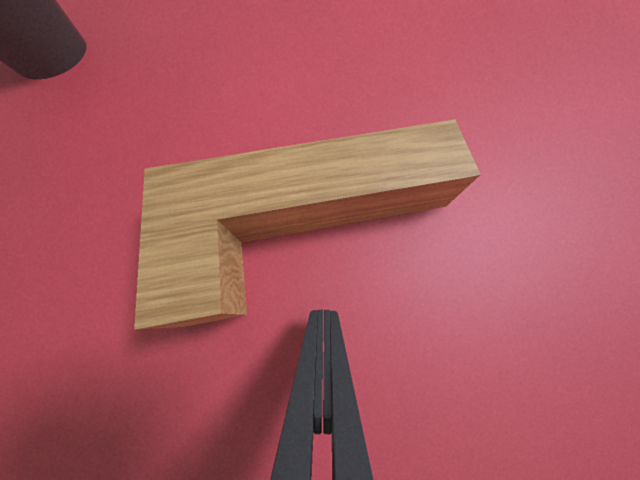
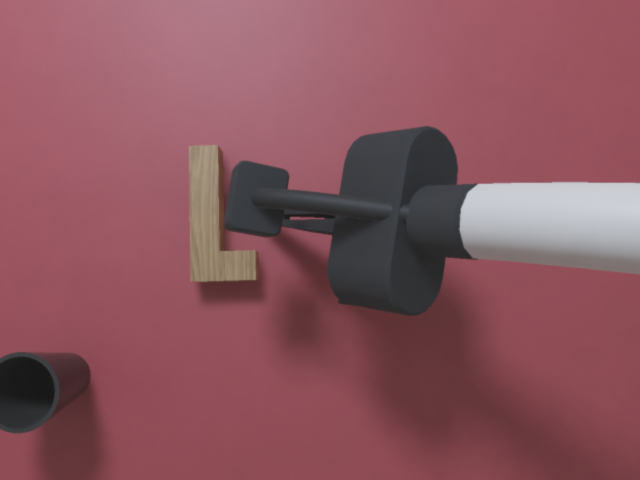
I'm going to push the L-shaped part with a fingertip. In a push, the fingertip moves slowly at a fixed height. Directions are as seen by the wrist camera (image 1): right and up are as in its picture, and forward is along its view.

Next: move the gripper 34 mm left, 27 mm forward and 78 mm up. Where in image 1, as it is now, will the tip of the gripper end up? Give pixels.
(251, 132)

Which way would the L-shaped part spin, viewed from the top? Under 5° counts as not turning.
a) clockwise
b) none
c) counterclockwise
a
